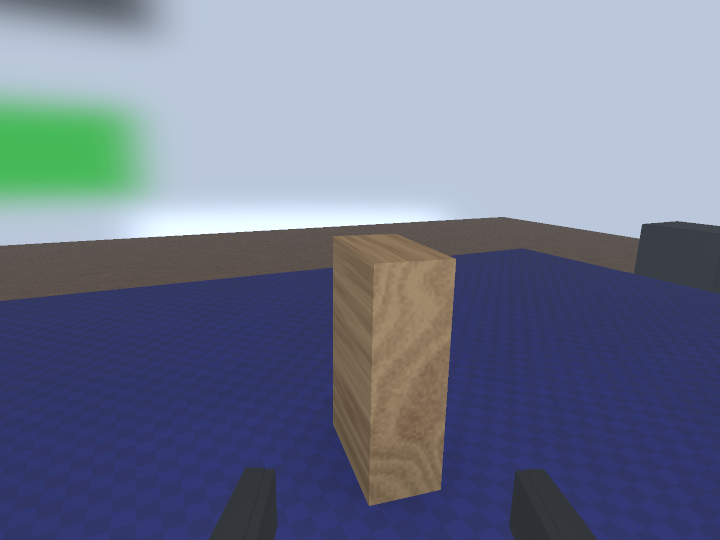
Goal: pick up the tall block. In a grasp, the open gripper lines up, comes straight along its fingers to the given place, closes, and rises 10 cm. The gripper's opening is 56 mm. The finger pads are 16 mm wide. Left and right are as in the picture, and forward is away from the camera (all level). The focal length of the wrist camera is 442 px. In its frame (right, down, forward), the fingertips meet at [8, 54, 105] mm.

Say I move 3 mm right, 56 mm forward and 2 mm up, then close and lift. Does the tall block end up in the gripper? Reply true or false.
false

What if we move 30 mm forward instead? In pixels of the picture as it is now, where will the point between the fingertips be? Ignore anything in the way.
[387, 424]

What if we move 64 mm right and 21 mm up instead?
[677, 423]

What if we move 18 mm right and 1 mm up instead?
[468, 496]
